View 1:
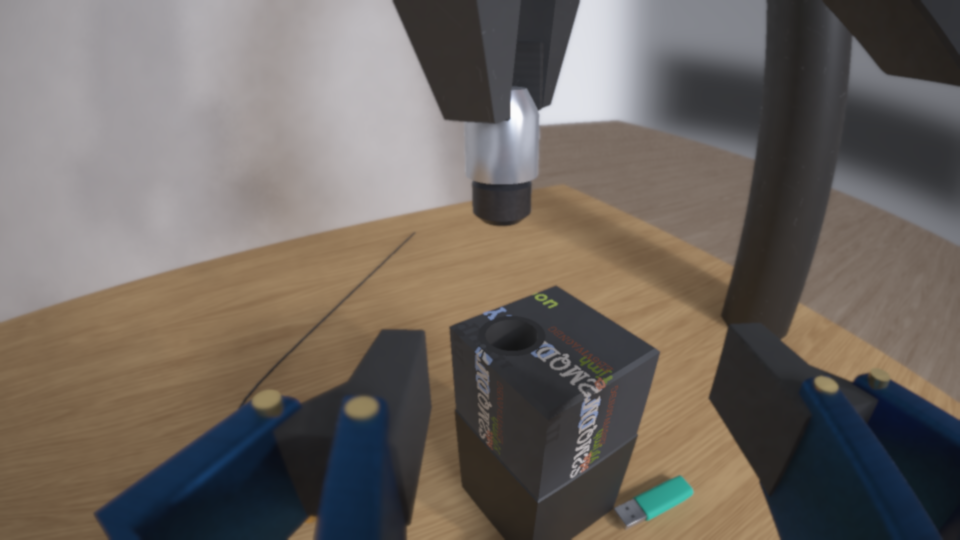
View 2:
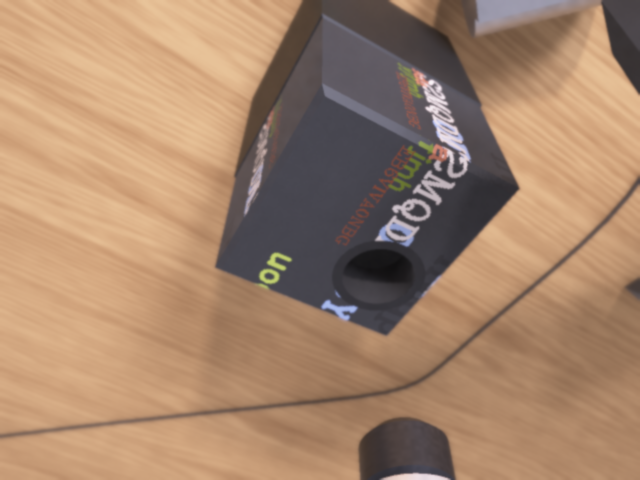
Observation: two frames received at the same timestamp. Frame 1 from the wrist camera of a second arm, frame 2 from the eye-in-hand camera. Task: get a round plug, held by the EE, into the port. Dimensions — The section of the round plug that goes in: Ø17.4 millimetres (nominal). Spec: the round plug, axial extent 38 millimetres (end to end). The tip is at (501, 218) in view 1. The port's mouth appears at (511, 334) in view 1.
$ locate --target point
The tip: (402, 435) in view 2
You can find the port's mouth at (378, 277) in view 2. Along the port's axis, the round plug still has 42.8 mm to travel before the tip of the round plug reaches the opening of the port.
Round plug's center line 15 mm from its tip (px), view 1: (501, 170)
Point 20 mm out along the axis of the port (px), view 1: (512, 284)
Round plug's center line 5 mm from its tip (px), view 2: (404, 459)
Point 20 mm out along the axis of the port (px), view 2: (385, 336)
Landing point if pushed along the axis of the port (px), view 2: (384, 286)
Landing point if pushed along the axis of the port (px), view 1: (501, 335)
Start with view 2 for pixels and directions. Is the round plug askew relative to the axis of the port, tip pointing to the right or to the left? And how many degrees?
0°
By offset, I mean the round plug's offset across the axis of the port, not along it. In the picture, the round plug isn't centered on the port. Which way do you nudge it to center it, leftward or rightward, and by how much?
Leftward, 1.2 mm
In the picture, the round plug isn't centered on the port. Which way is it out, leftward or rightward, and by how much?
Rightward, 1.2 mm
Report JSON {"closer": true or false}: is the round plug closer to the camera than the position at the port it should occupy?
{"closer": false}
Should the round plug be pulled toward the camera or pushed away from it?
pulled
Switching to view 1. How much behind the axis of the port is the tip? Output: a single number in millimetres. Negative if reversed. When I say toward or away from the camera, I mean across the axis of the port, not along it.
-0.2
